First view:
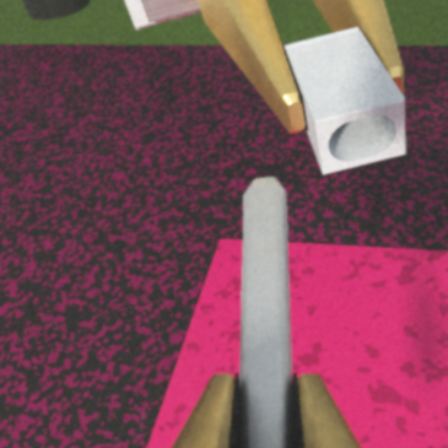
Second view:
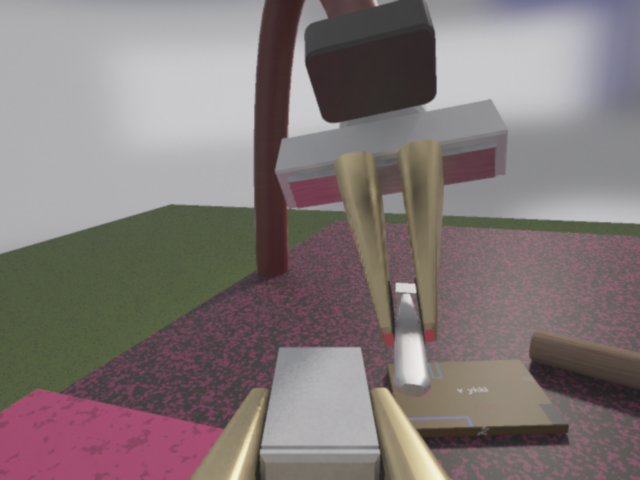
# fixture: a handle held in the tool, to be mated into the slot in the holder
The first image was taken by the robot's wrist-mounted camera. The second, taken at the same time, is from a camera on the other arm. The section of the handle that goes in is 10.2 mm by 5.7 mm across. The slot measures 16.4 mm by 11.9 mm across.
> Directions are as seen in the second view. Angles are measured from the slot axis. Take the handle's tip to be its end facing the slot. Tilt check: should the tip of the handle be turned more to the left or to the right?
right

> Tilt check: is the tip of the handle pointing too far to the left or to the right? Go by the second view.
left

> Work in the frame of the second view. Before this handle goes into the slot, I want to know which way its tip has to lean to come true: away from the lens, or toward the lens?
Away from the lens

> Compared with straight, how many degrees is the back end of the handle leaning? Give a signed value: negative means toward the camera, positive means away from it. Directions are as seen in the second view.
+11°

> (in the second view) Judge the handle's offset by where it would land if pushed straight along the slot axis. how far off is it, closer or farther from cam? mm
farther, 9.5 mm

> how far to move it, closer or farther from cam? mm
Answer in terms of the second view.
closer, 9.5 mm

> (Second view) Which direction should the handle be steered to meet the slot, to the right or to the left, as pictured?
It should be steered to the left.

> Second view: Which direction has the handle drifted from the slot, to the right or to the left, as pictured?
It has drifted to the right.
